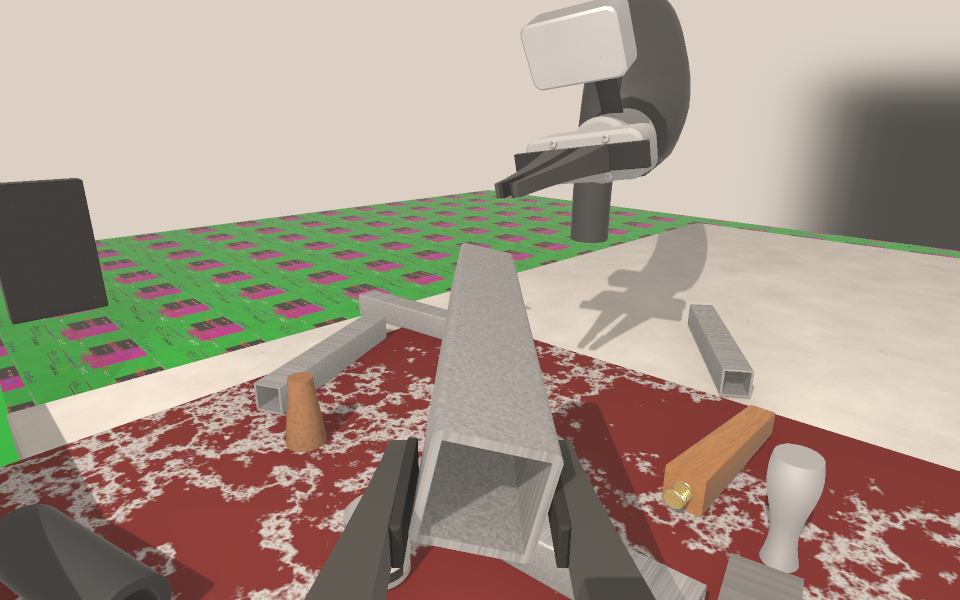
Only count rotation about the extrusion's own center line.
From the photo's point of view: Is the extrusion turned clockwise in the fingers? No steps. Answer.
yes
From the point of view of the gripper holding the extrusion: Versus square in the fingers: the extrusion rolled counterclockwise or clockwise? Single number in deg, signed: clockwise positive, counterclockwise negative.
13
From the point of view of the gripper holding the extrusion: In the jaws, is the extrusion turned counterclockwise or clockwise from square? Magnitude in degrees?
13° clockwise
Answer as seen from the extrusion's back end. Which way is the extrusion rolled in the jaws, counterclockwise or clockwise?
clockwise
